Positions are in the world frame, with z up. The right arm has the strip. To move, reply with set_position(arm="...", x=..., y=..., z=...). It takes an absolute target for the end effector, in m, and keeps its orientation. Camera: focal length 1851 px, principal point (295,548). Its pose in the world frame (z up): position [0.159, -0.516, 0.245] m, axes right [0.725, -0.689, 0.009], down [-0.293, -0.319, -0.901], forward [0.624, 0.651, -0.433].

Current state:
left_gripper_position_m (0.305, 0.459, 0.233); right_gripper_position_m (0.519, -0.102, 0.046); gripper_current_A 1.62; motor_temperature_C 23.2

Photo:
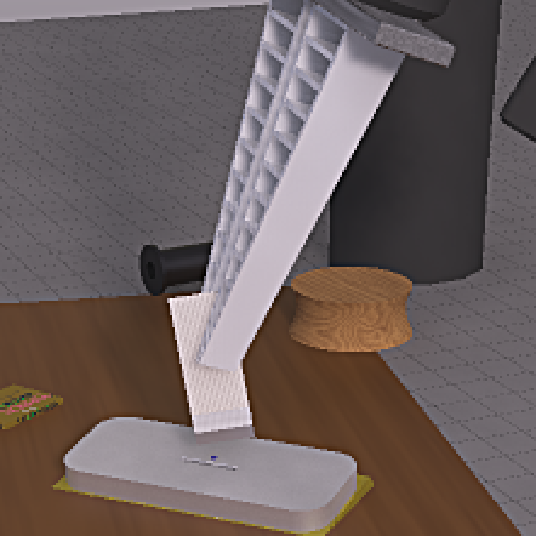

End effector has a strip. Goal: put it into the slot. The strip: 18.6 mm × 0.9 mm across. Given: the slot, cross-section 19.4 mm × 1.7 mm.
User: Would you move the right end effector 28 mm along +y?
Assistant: set_position(arm="right", x=0.519, y=-0.074, z=0.046)
